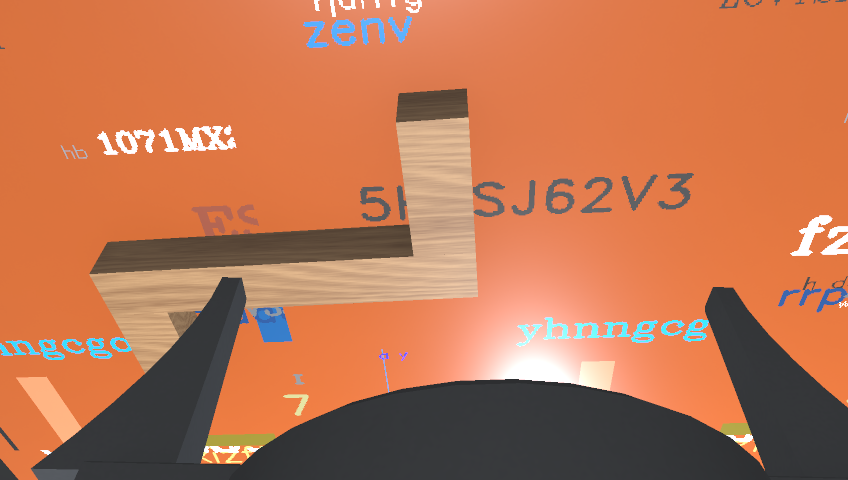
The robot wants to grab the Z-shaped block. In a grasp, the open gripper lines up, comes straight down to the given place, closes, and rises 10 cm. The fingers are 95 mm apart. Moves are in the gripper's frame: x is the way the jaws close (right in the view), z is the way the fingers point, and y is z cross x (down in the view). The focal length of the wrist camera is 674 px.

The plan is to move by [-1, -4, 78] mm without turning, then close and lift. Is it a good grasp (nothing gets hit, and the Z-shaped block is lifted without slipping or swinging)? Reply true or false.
false
